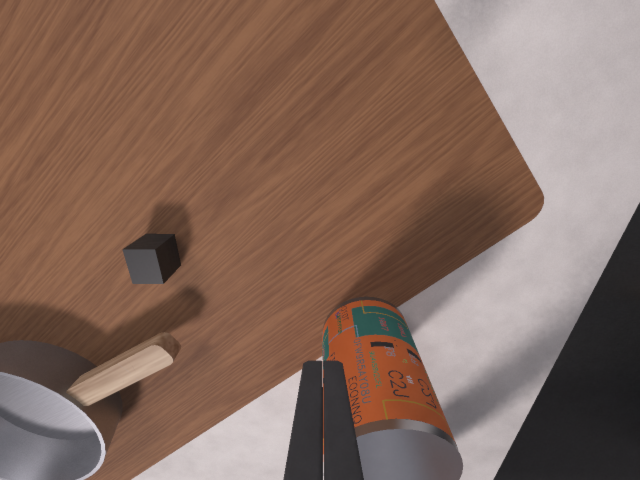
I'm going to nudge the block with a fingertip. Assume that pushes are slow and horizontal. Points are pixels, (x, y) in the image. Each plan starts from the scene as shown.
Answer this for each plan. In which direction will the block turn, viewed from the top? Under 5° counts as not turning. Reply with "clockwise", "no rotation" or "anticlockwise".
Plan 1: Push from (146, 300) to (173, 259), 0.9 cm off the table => anticlockwise
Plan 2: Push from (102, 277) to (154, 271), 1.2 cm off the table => anticlockwise
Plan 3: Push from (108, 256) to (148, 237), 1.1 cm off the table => clockwise
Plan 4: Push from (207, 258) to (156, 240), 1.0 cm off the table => anticlockwise
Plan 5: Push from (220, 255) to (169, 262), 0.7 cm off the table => clockwise
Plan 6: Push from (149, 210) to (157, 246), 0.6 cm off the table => no rotation
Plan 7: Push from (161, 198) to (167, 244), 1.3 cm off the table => clockwise
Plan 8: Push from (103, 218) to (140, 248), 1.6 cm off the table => no rotation
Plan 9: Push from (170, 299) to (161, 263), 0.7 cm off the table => no rotation
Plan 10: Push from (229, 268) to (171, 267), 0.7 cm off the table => clockwise
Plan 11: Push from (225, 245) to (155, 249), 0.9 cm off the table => anticlockwise
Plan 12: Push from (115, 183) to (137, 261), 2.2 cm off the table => anticlockwise
